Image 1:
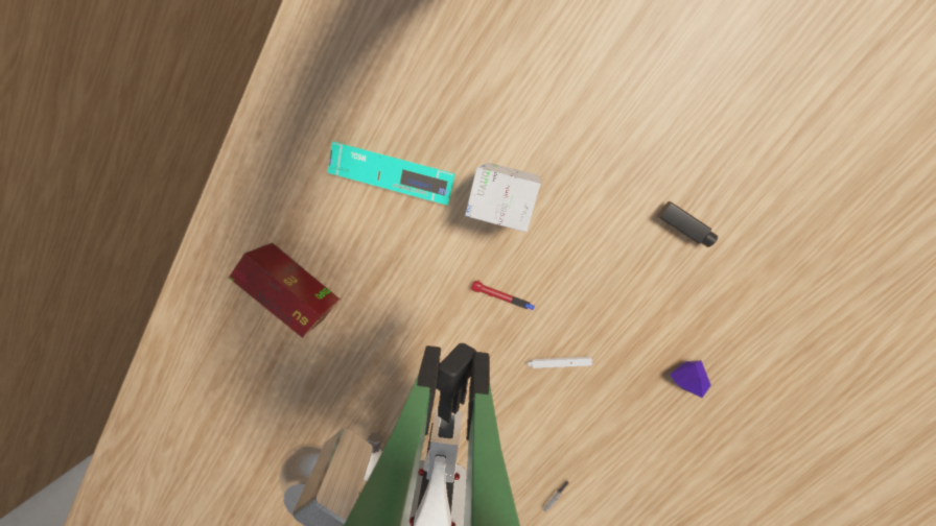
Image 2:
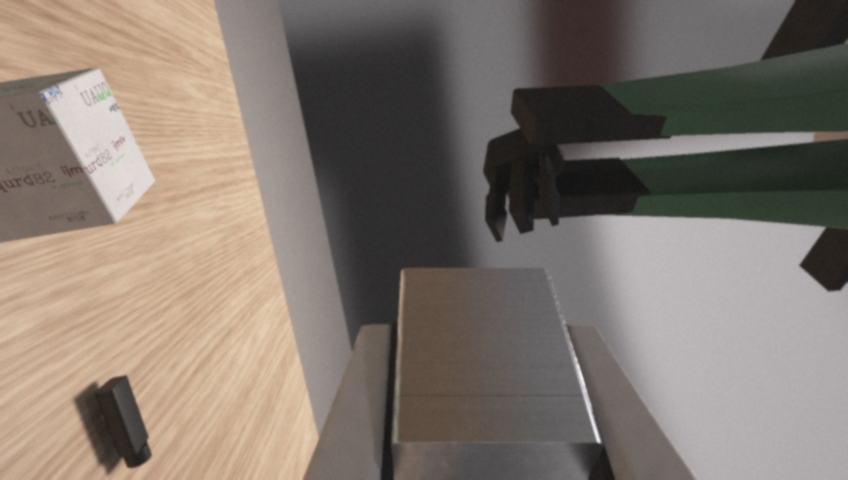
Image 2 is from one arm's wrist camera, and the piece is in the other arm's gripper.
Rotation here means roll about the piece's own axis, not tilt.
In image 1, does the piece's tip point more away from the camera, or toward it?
away
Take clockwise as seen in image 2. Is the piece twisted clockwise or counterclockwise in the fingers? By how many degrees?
counterclockwise, 29°
